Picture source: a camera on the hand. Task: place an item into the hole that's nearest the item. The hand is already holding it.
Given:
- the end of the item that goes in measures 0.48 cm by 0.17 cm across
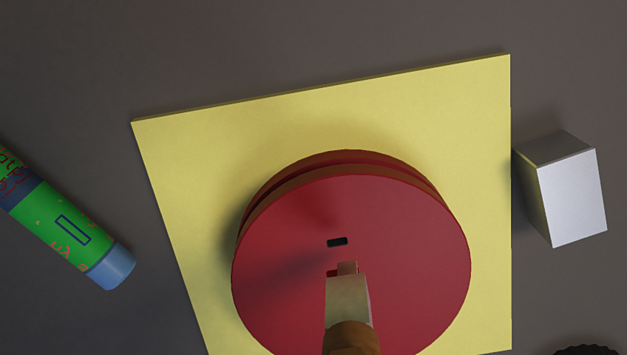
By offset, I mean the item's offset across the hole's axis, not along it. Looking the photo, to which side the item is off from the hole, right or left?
Right
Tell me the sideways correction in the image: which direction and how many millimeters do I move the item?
Left, 1.5 mm
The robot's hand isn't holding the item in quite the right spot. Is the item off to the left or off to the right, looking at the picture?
It's off to the right.
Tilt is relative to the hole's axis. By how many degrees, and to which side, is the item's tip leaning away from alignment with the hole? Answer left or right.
4.5 degrees, right
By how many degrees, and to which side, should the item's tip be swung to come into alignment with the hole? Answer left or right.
4.5 degrees, left
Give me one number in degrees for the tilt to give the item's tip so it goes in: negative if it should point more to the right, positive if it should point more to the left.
+4.5°
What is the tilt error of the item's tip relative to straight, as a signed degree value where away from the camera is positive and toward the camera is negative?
+3.1°
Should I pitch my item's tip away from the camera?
No.
